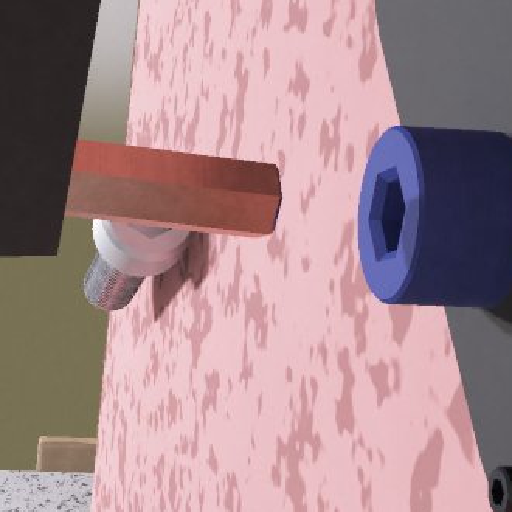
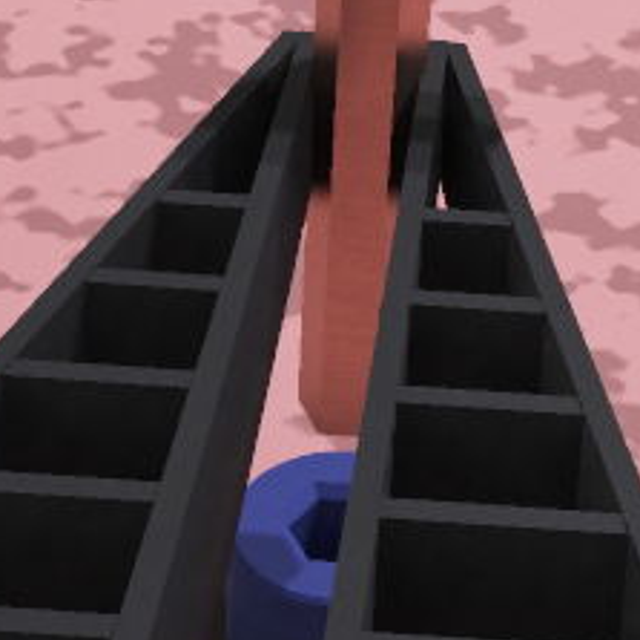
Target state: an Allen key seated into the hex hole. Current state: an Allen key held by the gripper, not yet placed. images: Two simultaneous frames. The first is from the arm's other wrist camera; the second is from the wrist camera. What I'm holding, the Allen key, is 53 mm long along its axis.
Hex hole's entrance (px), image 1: (386, 214)
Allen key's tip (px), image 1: (270, 202)
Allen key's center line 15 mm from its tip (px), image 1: (122, 184)
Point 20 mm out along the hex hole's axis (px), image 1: (188, 204)
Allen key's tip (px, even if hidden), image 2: (348, 408)
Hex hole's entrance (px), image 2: (340, 521)
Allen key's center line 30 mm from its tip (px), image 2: (367, 98)
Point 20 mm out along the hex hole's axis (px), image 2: (349, 318)
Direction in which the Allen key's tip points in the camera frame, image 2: [-0.09, 0.85, 0.51]
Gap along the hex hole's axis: 11.9 mm
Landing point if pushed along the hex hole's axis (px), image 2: (343, 527)
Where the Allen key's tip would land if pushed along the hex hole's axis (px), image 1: (387, 208)
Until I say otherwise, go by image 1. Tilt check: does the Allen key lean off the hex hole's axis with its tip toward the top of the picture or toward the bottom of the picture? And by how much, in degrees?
Down, 4°
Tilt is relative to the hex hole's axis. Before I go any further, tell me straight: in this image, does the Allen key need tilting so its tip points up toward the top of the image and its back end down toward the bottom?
Yes
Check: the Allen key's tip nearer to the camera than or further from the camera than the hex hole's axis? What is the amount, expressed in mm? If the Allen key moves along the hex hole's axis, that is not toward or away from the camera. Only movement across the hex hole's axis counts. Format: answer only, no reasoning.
Nearer, 0.3 mm
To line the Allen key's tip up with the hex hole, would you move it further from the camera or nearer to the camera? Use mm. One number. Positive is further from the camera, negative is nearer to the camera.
0.3
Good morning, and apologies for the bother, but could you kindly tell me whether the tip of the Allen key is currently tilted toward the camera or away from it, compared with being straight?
Away
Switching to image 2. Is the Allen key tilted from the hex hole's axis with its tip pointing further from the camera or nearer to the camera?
Further
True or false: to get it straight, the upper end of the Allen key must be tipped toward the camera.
False
